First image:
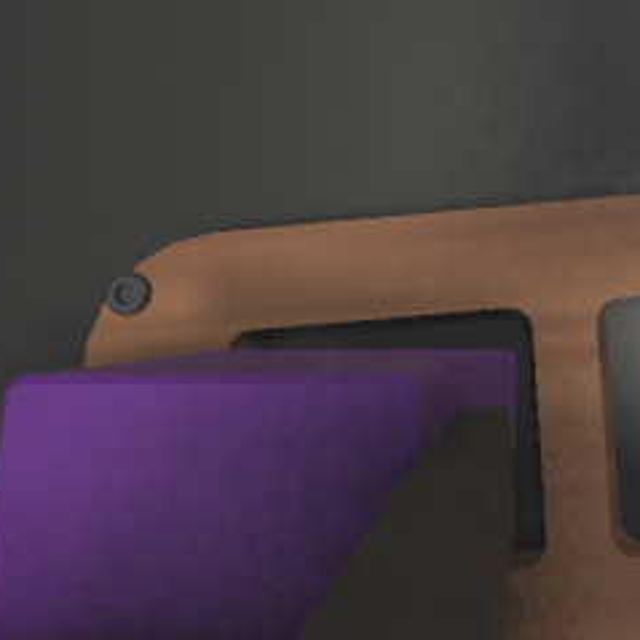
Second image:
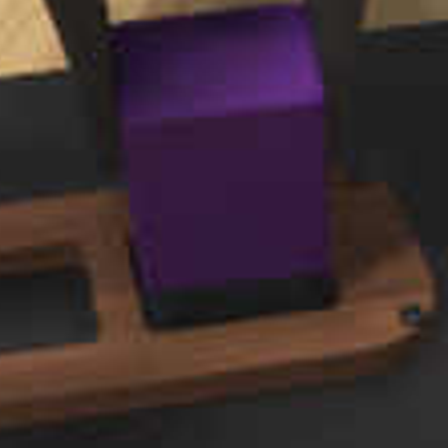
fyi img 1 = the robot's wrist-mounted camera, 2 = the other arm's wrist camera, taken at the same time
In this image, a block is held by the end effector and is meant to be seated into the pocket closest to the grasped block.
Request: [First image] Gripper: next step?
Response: Tilt the block's tail end 2° left and 5° toward the bottom of the picture, pivoting on its leading end. Turn it 5° counterclockwise, as seen from its tail end. Move the block 1.0 mm toward the top of the picture. Then push it straight in.
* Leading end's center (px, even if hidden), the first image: (358, 474)
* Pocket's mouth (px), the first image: (384, 446)
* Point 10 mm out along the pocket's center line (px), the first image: (348, 470)
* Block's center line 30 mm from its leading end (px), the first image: (232, 534)
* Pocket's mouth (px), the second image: (231, 269)
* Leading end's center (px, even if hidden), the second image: (229, 231)
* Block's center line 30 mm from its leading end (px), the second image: (217, 89)
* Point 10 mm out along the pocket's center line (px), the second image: (229, 221)
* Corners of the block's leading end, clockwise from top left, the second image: (136, 194), (308, 174), (327, 271), (145, 291)
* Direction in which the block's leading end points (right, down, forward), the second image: [0.07, 0.71, 0.70]
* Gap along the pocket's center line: 7.1 mm
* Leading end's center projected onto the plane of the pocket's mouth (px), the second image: (230, 265)
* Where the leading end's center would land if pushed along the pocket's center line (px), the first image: (383, 457)
